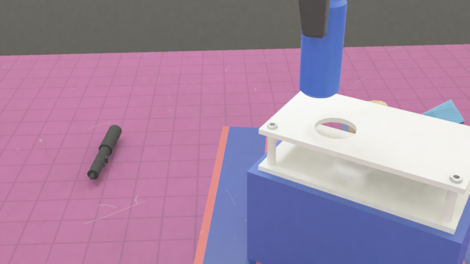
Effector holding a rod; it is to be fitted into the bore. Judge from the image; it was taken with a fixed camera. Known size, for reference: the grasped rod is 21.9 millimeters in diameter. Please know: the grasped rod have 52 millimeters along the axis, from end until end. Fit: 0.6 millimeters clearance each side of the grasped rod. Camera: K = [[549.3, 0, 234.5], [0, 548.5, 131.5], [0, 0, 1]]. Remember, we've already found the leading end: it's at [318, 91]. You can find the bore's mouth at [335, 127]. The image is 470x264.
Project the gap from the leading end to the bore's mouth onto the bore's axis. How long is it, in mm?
19.2 mm

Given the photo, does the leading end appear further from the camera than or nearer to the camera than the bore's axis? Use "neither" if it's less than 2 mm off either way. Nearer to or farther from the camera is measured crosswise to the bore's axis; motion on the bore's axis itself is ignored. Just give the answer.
Further

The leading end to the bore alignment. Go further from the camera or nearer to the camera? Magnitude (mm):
5.2 mm nearer

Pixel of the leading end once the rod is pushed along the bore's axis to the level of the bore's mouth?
[316, 121]

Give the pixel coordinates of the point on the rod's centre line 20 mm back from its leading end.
[321, 57]

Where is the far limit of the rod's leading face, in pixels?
[319, 84]

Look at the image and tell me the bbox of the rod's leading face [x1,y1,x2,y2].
[302, 84, 335, 98]

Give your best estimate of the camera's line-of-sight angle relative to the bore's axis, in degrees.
60
